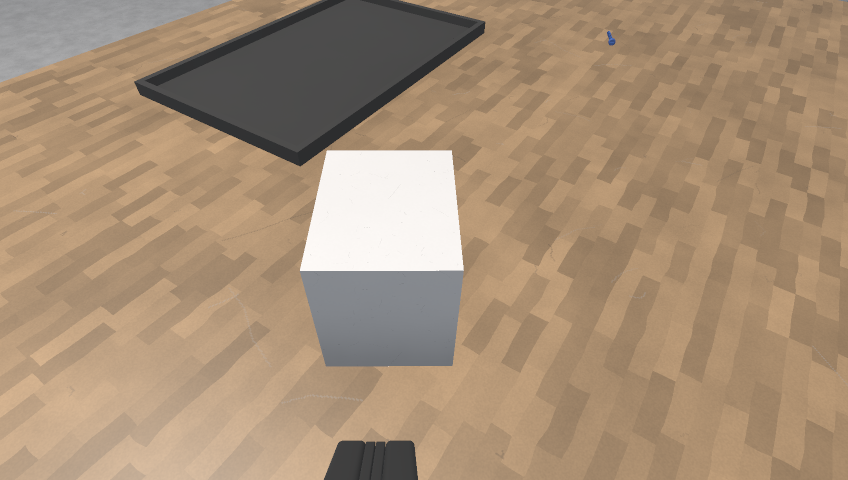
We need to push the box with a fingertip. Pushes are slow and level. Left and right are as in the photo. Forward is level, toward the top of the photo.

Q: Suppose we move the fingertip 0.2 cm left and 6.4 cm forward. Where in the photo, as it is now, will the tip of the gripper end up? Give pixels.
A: (384, 274)

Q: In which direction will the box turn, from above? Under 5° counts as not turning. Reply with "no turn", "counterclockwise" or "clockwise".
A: no turn
